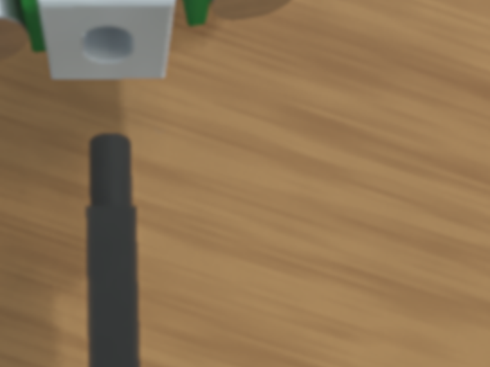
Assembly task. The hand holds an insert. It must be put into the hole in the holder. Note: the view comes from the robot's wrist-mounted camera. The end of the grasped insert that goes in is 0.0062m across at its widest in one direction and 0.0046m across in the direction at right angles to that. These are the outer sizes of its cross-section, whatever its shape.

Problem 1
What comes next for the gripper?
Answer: It's lined up and straight, so slide it straight in.
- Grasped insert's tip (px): [110, 144]
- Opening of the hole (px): [107, 45]
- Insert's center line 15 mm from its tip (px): [112, 279]
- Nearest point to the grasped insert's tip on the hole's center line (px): [109, 144]
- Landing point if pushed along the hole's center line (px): [108, 45]
